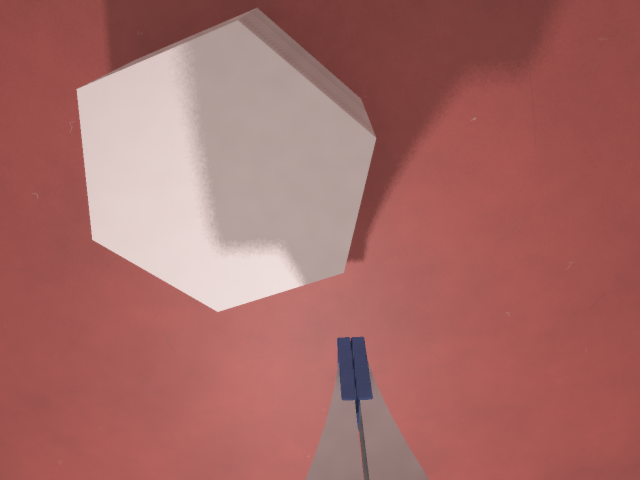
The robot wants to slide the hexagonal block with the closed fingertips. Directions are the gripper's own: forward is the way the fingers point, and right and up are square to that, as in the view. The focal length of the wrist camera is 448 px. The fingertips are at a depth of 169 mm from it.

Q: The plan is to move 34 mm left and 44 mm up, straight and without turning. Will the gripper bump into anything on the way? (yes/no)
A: yes

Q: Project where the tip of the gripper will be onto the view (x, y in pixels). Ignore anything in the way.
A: (246, 258)

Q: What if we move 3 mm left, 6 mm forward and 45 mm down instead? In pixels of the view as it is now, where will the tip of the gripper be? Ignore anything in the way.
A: (342, 416)

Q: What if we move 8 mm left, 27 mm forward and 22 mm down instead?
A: (328, 345)
